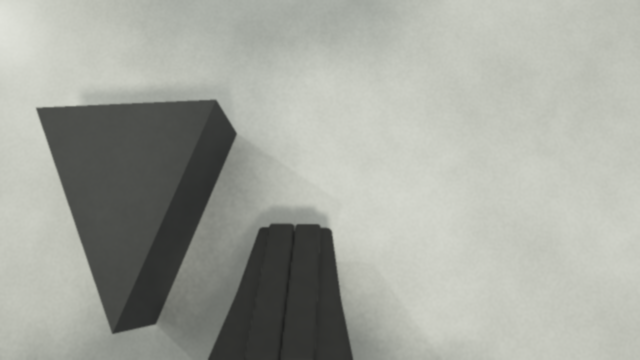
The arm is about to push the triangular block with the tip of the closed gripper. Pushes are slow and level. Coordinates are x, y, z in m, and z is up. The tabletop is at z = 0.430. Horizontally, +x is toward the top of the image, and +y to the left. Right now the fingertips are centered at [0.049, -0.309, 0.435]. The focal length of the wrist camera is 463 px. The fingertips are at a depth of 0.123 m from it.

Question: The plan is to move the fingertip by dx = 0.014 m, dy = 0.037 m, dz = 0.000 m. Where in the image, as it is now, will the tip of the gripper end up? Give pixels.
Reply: [161, 194]

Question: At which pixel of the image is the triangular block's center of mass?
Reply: [143, 186]

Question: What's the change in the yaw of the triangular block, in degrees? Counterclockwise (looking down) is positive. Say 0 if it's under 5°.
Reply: 0
